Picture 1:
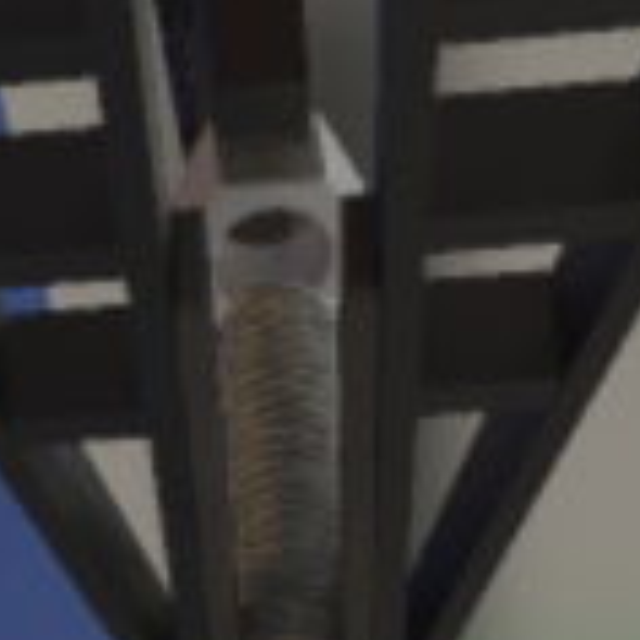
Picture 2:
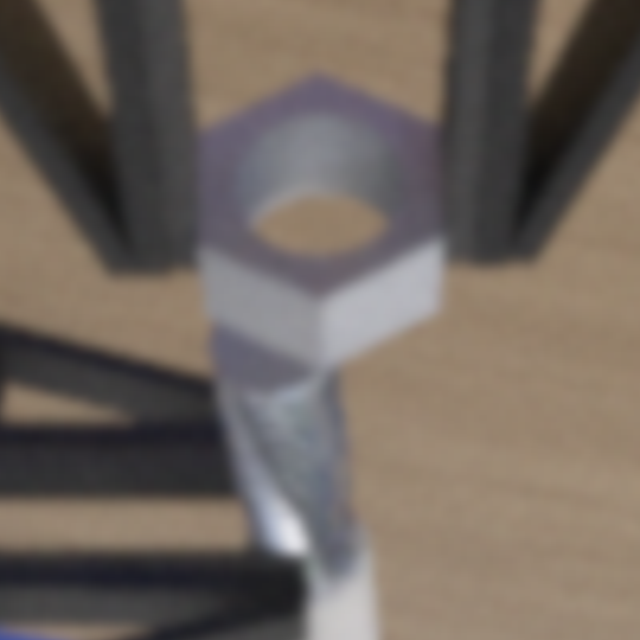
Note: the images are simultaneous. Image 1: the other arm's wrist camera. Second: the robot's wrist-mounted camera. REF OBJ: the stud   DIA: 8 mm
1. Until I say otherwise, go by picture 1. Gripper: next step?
Tilt the grasped nut's tail end 4° right and 3° to the near side, pivoting on its leading end. Move the grasped nut 0.0035 m to the near side. Then push it straight on.
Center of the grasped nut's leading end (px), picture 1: (273, 261)
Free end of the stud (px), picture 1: (277, 321)
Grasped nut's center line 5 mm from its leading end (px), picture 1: (266, 212)
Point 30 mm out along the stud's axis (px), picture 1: (263, 6)
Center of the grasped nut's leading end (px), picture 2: (320, 259)
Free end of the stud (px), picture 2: (272, 341)
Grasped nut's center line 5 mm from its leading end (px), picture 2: (319, 204)
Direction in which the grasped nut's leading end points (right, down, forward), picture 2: [0.05, 0.36, 0.93]
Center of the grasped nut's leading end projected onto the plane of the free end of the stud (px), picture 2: (329, 339)
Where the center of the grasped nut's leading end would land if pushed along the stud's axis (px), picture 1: (277, 359)
